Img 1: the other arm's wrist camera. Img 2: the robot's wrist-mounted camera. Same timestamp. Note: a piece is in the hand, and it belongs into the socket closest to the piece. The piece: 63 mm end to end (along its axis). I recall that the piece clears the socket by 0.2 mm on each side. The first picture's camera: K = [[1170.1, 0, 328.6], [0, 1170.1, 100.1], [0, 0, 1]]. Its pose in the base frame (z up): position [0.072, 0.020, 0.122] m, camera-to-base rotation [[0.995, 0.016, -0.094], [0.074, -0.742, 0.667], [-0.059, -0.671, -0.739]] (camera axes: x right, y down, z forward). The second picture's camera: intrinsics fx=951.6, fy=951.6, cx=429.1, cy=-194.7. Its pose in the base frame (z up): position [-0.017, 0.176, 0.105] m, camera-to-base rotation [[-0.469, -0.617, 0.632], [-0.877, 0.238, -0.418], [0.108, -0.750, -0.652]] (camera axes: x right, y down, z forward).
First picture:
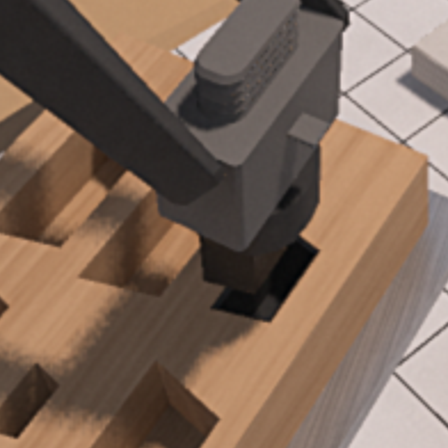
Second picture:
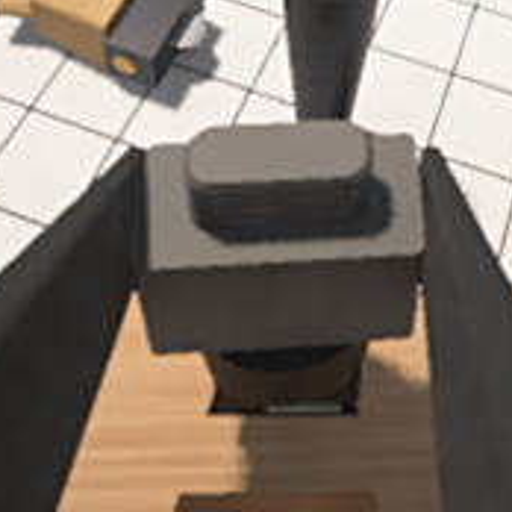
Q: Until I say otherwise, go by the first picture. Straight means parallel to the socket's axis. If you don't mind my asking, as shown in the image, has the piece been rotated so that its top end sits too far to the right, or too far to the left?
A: Its top end sits 5° too far to the right.

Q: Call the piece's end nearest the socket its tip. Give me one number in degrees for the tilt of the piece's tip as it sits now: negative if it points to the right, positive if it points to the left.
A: +5°

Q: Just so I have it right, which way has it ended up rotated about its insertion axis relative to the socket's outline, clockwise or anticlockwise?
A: Anticlockwise

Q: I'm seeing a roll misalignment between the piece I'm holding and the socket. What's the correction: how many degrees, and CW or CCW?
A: 3° CW

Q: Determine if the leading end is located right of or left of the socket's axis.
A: left

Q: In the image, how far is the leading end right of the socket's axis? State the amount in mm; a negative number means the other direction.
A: -2.2
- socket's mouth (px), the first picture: (269, 273)
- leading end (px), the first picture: (255, 252)
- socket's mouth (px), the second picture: (286, 374)
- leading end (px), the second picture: (290, 372)
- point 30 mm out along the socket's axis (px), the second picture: (287, 302)
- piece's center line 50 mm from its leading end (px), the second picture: (281, 206)
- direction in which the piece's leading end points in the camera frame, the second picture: [-0.06, 0.80, 0.60]
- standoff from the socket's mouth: 7.3 mm
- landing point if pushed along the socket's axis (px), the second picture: (289, 388)
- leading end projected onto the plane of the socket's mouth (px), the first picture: (258, 272)
